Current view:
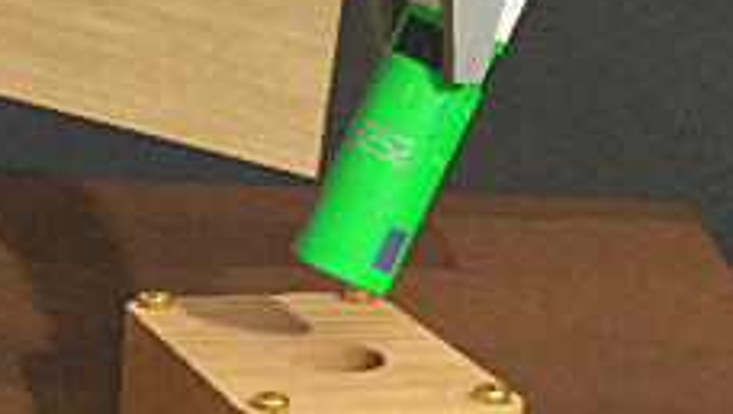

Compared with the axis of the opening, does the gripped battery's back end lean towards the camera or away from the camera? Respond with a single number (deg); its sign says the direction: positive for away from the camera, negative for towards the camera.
12

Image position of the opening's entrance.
(331, 356)

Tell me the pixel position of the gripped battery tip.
(336, 275)

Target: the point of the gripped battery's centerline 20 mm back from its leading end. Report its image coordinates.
(385, 172)

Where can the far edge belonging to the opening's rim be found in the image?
(332, 342)

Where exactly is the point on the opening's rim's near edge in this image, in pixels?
(330, 371)

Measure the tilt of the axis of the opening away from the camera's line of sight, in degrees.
74

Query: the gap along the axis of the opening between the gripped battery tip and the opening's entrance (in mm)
15.0

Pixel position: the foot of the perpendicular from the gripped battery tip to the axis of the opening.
(337, 275)

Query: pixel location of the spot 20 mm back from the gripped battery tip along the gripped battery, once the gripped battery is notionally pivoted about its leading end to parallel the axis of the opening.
(344, 164)

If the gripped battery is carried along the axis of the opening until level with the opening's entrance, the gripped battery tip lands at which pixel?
(330, 356)
